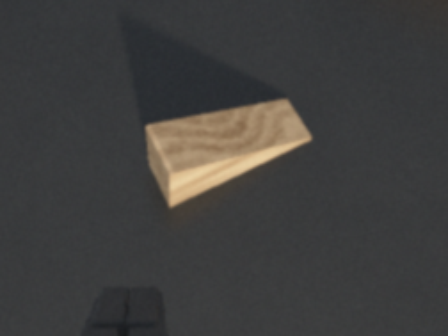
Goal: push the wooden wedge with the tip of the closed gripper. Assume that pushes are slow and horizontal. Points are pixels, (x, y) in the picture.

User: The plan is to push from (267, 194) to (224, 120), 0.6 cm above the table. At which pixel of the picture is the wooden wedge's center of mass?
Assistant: (212, 149)

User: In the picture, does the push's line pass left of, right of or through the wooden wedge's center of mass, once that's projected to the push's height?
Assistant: Right of it

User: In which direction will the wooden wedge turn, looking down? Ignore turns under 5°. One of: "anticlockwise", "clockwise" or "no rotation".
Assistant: anticlockwise
